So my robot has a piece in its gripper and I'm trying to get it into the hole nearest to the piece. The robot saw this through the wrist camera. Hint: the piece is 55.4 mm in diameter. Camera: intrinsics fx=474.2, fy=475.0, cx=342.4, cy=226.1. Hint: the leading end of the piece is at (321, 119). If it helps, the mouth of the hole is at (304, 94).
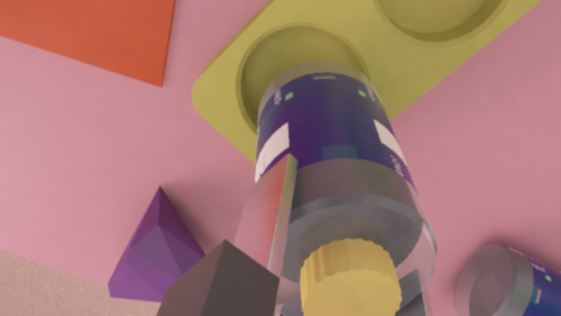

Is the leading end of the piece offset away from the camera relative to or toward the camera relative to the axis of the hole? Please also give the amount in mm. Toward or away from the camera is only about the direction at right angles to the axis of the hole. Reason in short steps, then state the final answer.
Leading end at (321, 119), hole at (304, 94)
Gap along the axis ≈ 11.0 mm
Pushed straight in, it lands at (321, 110)
Its miss has a component of 15.2 px away from the camera
Scale that way ≈ 2.1 px/mm
Offset = 15.2 / 2.1 = 7.2 mm
Answer: 7.2 mm away

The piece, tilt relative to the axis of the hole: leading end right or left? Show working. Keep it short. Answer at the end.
Leading end at (321, 119)
50 mm back along its center line: (332, 184)
If it were straight, that would be at (321, 174)
The difference has a component of 11.6 px right
At about 2.75 px/mm, that's 11.6 / 2.75 = 4.2 mm
Its rear end leans asin(4.2 / 50) = 5° that way, so its leading end points left
Answer: left

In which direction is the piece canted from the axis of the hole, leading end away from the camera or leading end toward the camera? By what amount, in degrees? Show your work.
Leading end at (321, 119)
50 mm back along its center line: (332, 184)
If it were straight, that would be at (321, 174)
The difference has a component of 10.2 px away from the camera
At about 2.41 px/mm, that's 10.2 / 2.41 = 4.2 mm
Its rear end leans asin(4.2 / 50) = 5° that way, so its leading end points toward the camera
Answer: 5 degrees toward

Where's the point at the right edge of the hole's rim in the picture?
(366, 97)

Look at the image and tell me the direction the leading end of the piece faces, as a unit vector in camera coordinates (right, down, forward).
[-0.12, -0.65, 0.75]
